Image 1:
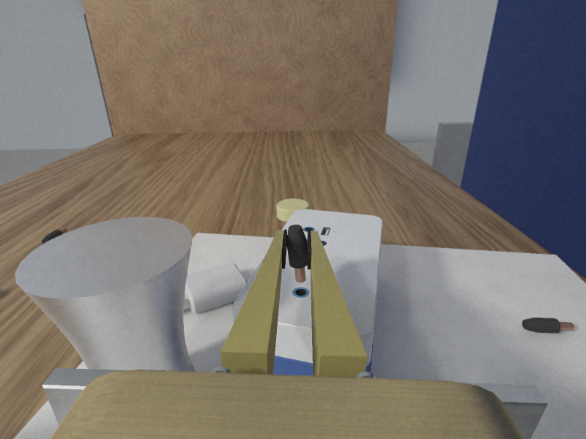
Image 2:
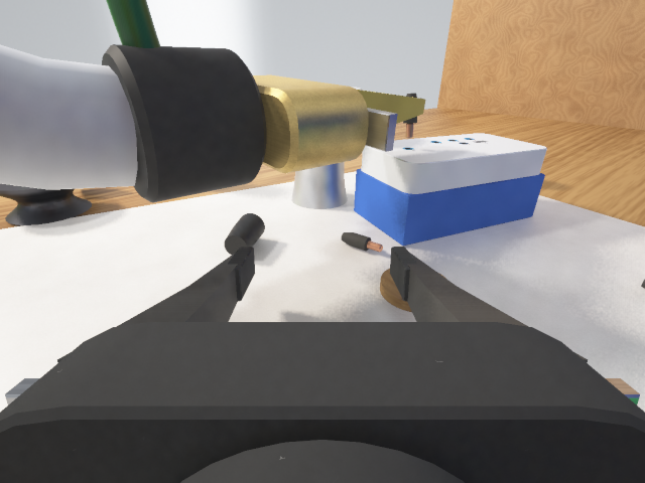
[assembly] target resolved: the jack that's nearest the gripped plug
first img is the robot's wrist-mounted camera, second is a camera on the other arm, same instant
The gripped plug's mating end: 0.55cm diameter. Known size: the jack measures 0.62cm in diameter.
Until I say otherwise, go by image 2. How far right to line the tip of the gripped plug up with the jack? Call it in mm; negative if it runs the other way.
0
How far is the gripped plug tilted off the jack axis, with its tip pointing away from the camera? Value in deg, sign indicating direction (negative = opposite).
-3
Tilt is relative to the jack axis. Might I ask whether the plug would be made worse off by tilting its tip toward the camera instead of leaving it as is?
Yes
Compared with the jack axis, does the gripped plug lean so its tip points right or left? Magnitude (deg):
right, 4 degrees
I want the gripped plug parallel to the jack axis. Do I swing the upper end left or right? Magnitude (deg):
right, 4 degrees
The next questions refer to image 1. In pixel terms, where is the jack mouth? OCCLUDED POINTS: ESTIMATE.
(300, 292)
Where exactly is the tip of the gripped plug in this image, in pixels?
(301, 280)
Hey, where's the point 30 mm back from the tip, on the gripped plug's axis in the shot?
(295, 229)
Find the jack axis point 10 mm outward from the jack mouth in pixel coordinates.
(300, 276)
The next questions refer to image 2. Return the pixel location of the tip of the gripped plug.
(409, 138)
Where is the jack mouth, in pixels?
(408, 148)
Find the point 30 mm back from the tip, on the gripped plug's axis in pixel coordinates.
(411, 95)
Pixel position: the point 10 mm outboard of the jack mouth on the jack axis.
(410, 135)
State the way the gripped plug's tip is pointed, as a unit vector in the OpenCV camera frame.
[0.04, 0.92, 0.39]
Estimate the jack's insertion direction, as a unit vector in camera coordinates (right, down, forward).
[-0.01, 0.89, 0.46]
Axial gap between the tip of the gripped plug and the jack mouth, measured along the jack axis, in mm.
8 mm
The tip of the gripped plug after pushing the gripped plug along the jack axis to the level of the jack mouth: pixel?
(407, 148)
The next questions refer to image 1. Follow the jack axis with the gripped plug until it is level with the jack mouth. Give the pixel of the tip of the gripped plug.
(301, 293)
